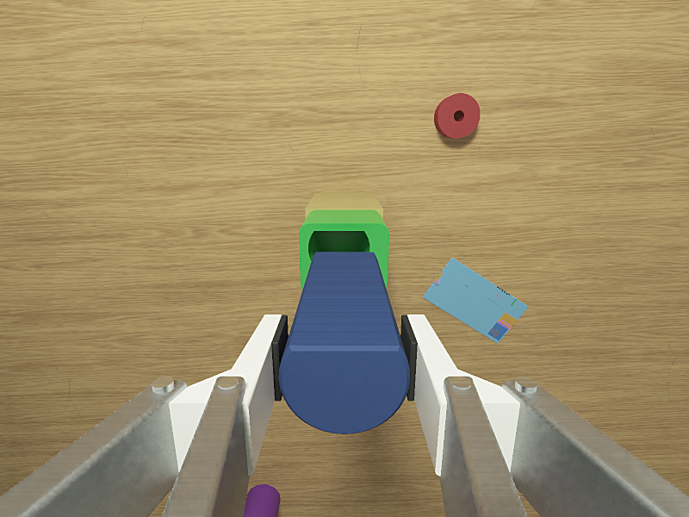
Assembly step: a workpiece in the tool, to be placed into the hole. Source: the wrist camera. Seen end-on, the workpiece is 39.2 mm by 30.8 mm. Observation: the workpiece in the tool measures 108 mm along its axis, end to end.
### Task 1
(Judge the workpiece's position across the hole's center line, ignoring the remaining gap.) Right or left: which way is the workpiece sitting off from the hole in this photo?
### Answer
right
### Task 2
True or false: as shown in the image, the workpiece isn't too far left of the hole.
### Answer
True
